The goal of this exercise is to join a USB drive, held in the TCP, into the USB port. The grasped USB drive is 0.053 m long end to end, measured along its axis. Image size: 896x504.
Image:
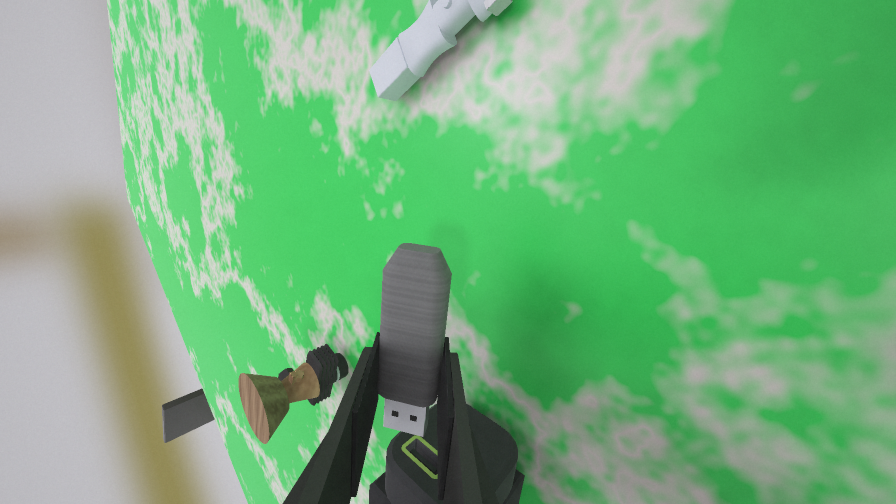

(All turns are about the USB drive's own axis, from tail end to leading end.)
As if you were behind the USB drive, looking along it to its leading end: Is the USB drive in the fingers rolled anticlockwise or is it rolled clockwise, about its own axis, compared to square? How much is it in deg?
Clockwise, 14°
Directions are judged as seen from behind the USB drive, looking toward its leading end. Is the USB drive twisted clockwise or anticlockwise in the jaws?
Clockwise
